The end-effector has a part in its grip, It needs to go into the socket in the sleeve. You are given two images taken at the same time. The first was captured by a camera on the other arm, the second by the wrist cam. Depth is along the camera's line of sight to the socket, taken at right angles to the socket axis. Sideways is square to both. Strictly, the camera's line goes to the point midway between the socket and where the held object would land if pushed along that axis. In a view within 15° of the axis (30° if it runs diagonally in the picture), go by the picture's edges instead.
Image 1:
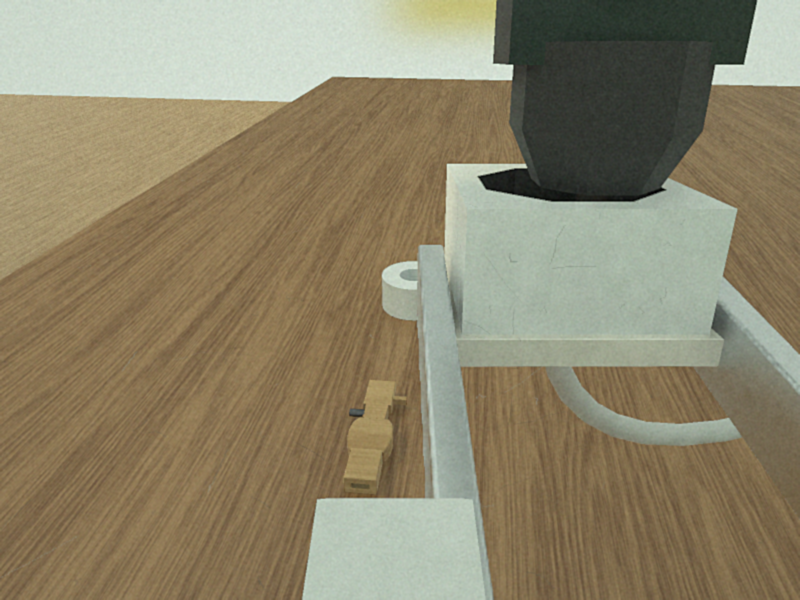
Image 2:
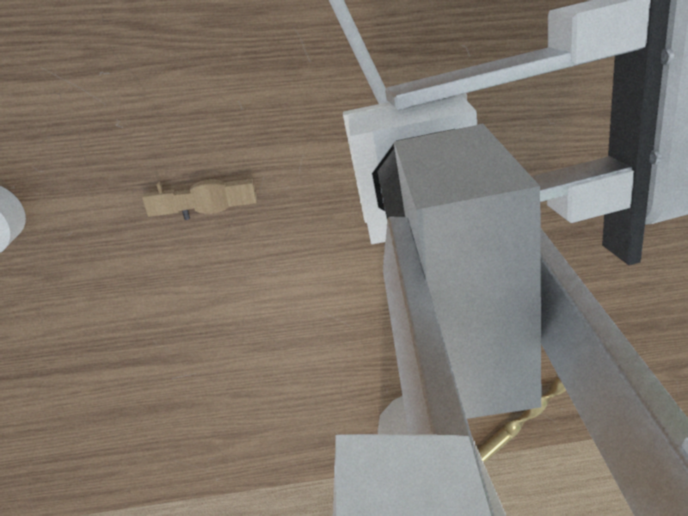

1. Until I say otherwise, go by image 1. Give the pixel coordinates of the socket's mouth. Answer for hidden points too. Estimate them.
(566, 182)
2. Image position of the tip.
(593, 182)
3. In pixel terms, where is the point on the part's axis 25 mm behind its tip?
(614, 15)
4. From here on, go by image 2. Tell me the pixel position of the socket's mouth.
(420, 182)
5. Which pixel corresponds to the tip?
(422, 169)
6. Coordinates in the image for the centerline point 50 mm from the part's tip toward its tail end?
(456, 249)
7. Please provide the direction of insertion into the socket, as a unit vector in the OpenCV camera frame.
[-0.01, -0.51, 0.86]
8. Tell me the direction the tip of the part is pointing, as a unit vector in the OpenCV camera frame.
[-0.02, -0.51, 0.86]
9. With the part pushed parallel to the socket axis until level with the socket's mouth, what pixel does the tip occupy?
(422, 169)
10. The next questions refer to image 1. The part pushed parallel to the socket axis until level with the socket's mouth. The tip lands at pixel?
(593, 184)
